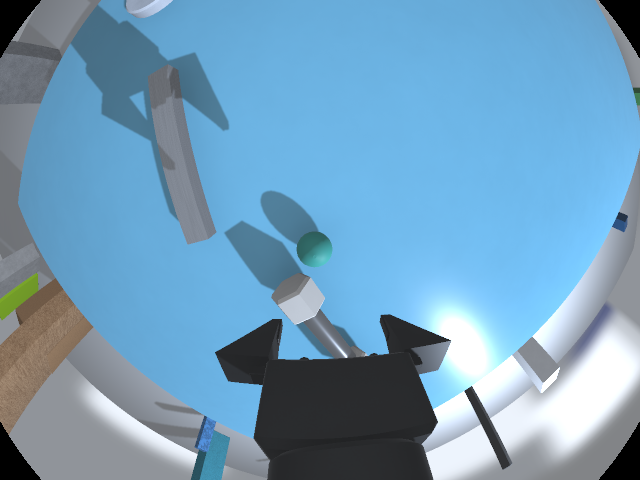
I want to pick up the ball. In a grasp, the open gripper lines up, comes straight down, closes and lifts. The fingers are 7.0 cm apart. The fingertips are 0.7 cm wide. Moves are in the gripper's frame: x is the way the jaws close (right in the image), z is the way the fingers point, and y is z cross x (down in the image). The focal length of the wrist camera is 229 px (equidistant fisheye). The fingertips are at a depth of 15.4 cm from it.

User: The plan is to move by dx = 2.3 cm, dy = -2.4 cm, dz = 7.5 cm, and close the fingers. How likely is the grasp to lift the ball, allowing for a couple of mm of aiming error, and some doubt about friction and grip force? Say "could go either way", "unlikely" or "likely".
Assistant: unlikely

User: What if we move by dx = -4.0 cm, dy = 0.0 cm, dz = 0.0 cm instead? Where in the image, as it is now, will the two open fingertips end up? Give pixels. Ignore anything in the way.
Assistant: (230, 320) and (325, 321)

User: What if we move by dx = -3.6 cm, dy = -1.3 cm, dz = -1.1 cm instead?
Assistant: (226, 316) and (332, 317)
